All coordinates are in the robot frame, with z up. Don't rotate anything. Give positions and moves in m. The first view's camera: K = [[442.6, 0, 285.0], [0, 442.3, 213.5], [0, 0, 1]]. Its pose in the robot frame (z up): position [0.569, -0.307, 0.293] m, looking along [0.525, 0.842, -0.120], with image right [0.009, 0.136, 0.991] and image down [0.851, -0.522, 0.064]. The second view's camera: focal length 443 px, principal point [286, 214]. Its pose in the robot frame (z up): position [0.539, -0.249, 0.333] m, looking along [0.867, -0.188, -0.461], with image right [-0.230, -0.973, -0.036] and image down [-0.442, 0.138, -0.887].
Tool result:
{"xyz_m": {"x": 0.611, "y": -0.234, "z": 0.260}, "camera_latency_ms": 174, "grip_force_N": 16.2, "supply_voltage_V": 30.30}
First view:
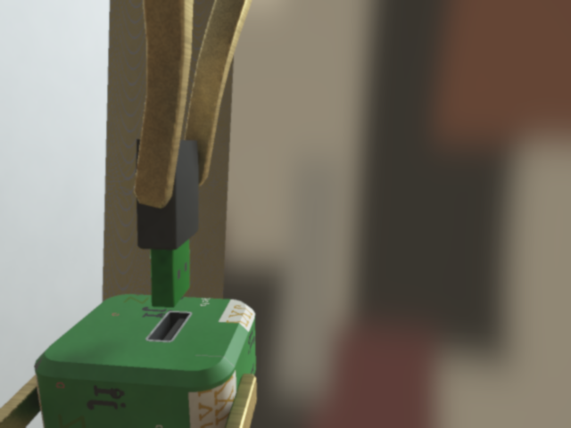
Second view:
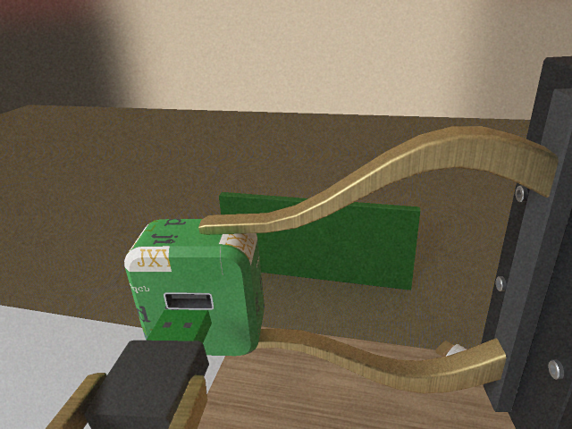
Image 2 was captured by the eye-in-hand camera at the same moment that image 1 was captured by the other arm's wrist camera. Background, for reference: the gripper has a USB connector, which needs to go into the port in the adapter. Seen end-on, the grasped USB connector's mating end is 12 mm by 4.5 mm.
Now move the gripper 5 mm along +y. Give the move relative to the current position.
{"x": 0.000, "y": 0.005, "z": 0.000}
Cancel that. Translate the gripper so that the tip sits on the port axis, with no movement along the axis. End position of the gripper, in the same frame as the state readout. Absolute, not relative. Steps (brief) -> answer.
Now at {"x": 0.611, "y": -0.234, "z": 0.260}
Move by {"x": 0.001, "y": 0.002, "z": -0.002}
x: 0.611 + 0.001 = 0.612
y: -0.234 + 0.002 = -0.232
z: 0.260 - 0.002 = 0.258
Answer: {"x": 0.612, "y": -0.232, "z": 0.258}
